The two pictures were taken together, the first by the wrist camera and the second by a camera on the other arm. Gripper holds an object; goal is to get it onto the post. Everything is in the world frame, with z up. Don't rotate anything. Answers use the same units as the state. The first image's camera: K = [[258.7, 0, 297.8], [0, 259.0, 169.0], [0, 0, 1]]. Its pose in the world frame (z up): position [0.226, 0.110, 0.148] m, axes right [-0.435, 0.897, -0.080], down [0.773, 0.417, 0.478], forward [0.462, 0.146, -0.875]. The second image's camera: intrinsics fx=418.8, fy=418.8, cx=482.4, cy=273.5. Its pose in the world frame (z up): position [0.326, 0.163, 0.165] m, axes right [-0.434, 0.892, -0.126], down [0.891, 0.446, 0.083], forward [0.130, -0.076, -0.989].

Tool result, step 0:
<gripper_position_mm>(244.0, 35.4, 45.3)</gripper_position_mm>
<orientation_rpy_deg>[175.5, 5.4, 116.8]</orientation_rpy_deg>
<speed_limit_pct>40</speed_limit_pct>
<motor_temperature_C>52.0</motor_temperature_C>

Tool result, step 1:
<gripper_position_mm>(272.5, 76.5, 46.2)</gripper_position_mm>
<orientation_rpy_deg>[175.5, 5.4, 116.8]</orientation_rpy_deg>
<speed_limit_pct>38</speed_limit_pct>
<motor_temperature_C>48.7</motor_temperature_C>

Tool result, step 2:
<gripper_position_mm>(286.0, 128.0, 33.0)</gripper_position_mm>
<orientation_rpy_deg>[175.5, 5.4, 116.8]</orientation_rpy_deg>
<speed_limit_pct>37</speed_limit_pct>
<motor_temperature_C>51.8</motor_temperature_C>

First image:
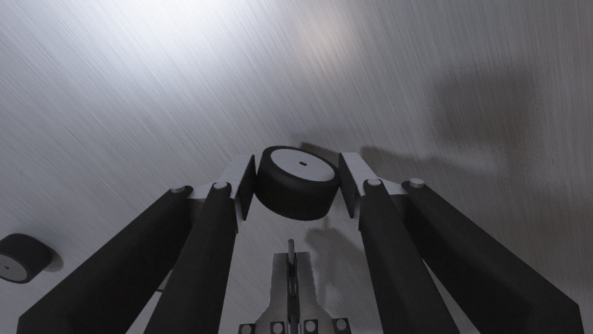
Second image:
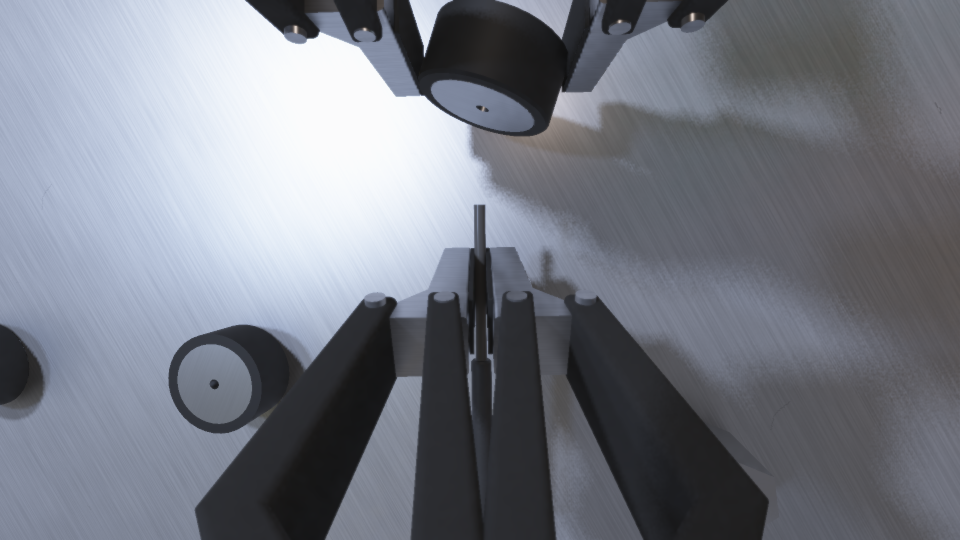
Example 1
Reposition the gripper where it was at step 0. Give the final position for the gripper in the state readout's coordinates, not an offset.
(244.0, 35.4, 45.3)

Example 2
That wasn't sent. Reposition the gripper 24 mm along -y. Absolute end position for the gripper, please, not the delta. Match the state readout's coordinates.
(286.0, 104.0, 33.0)
